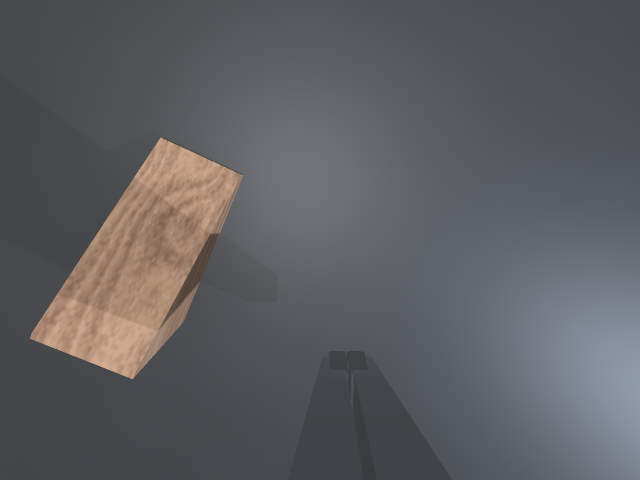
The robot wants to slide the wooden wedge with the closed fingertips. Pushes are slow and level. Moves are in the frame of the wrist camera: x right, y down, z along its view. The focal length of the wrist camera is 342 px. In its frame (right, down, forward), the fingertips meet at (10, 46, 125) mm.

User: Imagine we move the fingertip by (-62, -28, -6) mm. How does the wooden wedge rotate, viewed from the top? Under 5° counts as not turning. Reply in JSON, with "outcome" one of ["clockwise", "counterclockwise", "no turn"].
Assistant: {"outcome": "no turn"}

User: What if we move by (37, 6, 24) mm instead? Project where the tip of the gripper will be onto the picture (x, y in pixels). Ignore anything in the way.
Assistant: (426, 358)

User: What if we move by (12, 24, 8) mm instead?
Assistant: (374, 420)
